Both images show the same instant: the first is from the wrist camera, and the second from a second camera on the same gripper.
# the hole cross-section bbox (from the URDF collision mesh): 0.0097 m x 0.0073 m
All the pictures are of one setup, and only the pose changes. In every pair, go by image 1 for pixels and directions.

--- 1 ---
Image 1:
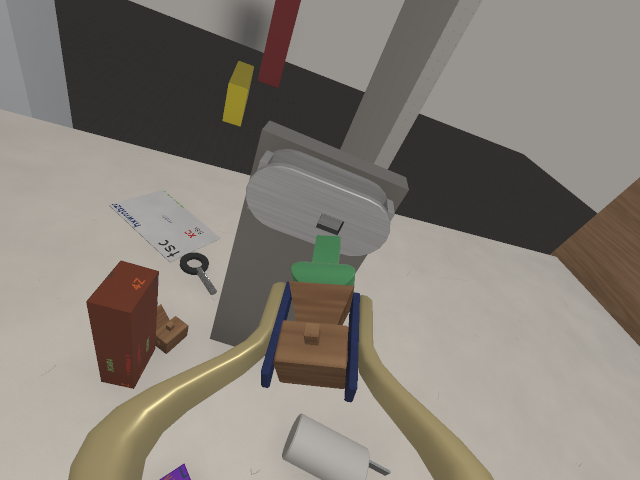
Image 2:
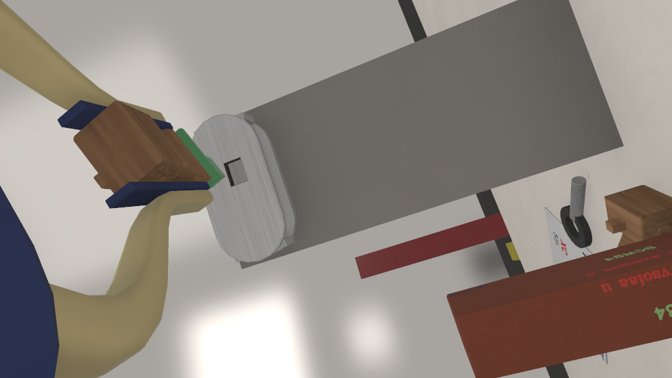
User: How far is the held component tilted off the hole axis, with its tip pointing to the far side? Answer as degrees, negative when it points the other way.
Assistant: -7
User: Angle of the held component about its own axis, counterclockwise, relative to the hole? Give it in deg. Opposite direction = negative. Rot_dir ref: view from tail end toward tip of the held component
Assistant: 22
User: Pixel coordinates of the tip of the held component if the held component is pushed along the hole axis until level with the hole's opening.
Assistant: (332,220)

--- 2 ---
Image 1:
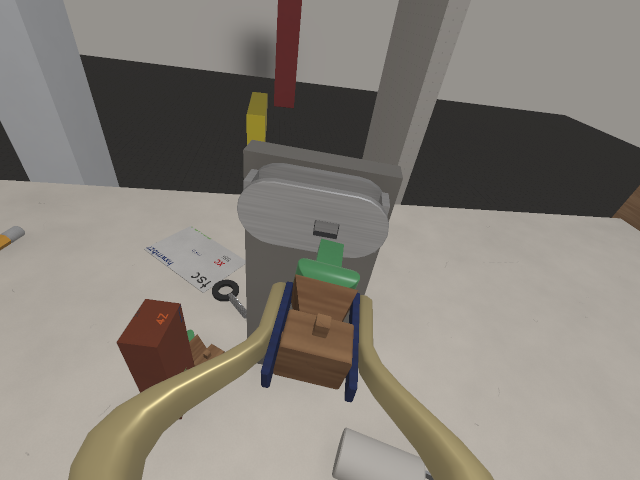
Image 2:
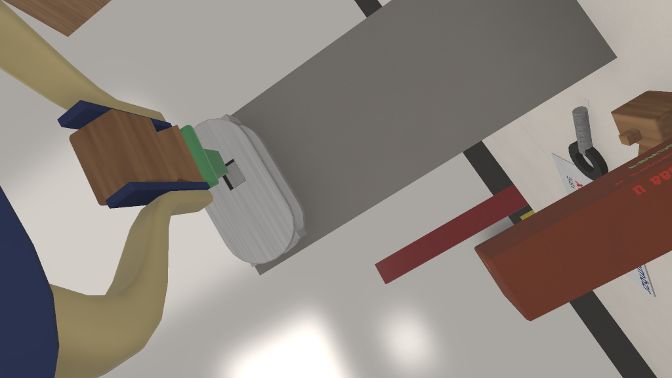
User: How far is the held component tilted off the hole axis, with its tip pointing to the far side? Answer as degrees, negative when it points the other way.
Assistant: -1
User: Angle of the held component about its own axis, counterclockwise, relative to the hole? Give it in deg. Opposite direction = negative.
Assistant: -5
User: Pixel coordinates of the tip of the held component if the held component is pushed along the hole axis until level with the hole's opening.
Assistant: (332,232)

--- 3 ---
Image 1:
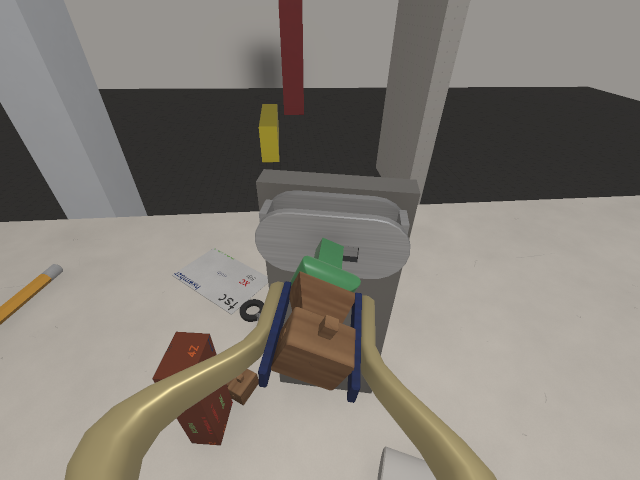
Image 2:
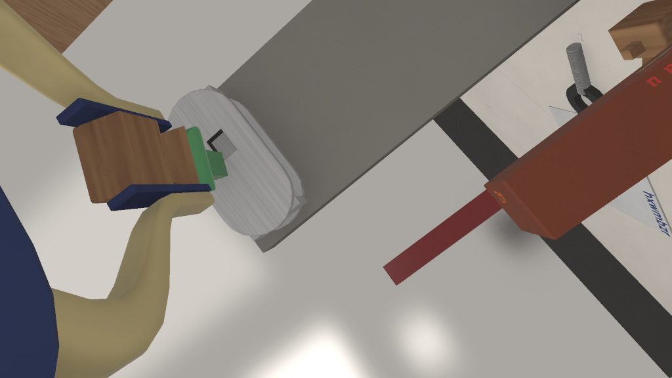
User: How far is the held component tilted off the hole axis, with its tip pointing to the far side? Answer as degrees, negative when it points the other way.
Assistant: 0
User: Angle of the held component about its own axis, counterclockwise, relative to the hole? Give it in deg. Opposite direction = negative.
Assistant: -23
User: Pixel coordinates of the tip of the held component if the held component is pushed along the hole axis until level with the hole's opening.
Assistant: (330,242)

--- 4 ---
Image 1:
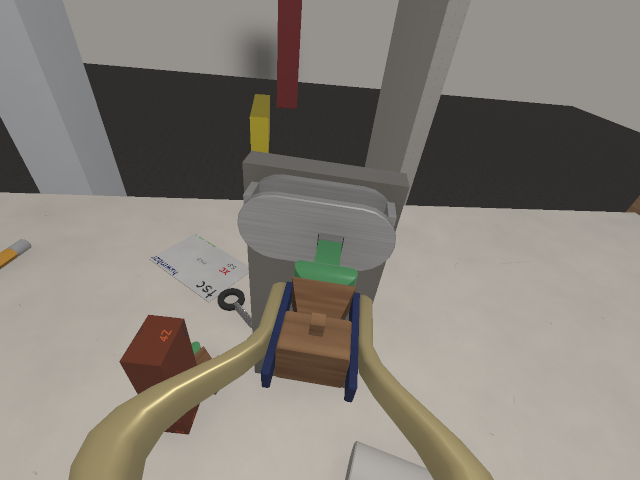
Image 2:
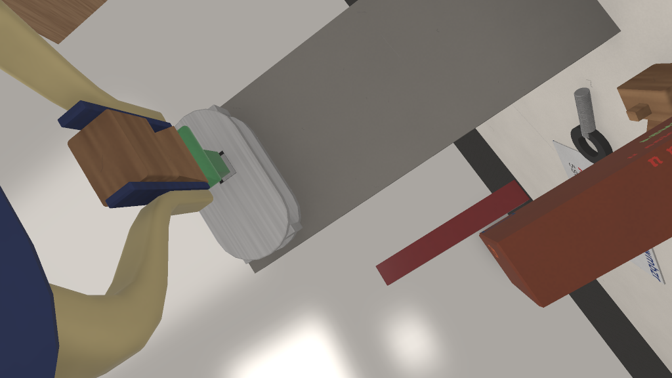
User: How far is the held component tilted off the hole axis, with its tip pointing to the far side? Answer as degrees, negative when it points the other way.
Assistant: 0
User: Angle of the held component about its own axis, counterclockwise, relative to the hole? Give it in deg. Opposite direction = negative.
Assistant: 0
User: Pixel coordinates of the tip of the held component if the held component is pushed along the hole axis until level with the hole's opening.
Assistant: (330,243)
